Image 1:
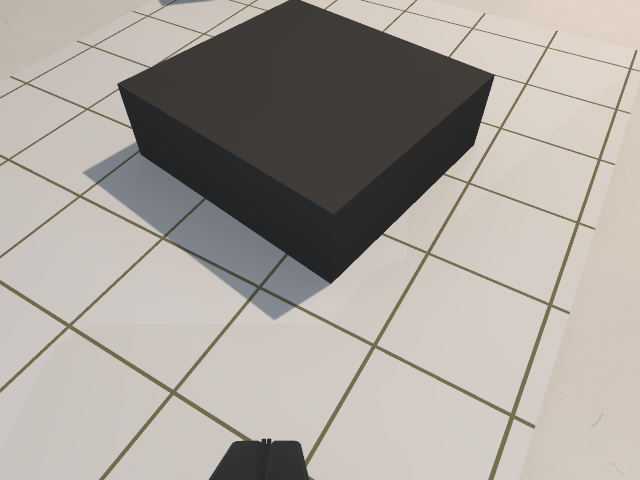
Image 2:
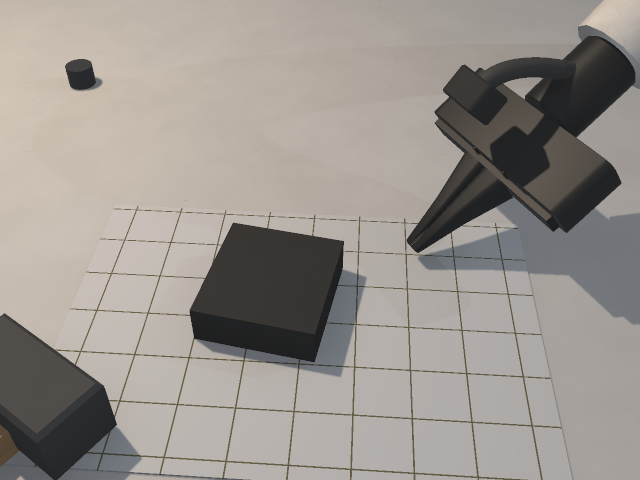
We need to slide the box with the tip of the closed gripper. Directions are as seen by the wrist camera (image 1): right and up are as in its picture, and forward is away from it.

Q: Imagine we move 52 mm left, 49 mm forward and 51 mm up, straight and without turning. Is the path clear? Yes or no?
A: Yes

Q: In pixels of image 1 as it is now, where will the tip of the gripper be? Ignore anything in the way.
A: (111, 213)
